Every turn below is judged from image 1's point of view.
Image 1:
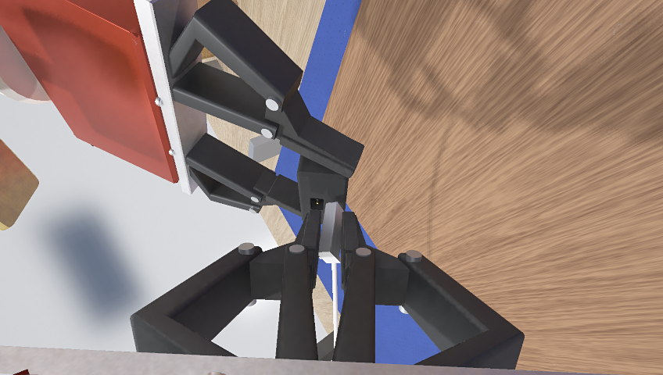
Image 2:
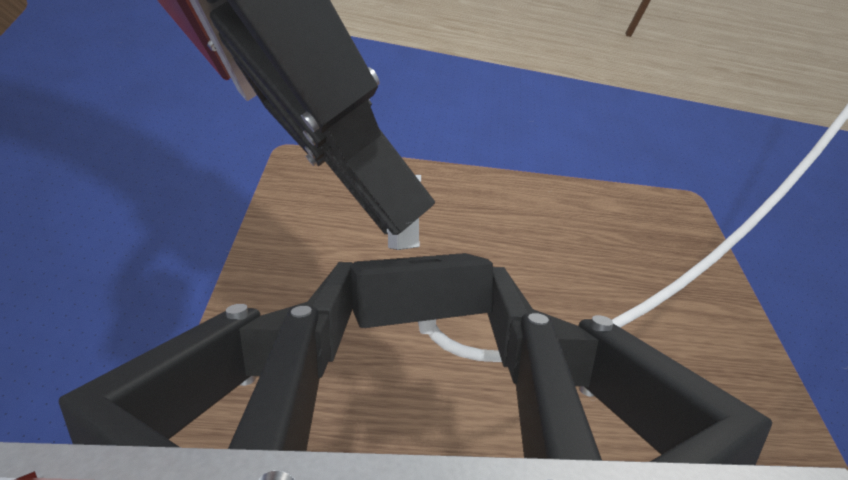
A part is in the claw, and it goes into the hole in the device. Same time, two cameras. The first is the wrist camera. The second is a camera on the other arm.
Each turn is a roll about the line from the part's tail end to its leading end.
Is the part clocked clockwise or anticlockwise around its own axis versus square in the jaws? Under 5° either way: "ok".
anticlockwise
